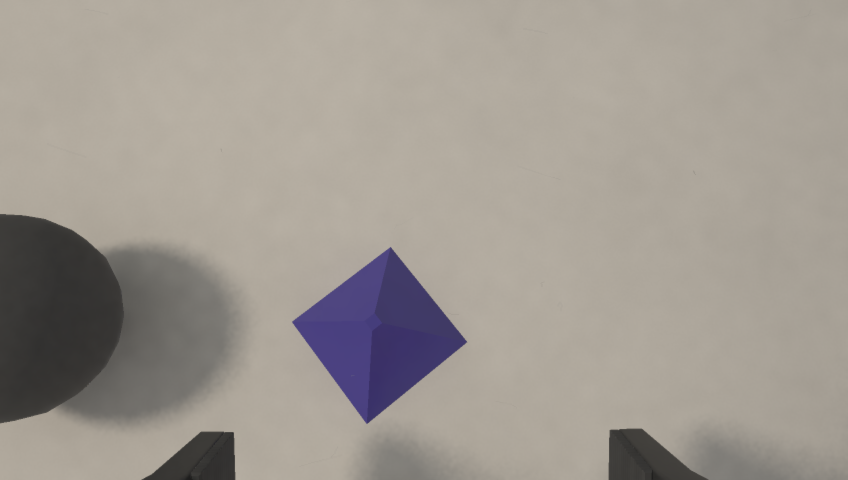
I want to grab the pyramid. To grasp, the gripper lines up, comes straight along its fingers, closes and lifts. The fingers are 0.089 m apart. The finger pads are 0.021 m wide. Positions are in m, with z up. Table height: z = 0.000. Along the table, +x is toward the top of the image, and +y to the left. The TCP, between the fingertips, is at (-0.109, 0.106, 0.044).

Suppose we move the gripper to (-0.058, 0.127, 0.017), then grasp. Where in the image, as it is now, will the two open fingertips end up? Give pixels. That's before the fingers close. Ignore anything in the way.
(208, 283) and (497, 281)

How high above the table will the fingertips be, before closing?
0.017 m

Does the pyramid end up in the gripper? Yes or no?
No

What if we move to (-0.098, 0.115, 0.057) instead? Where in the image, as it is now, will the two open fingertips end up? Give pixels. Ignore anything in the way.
(181, 425) and (579, 423)

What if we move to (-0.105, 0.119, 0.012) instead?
(225, 443) and (527, 441)

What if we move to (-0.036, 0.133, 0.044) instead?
(159, 185) and (485, 184)
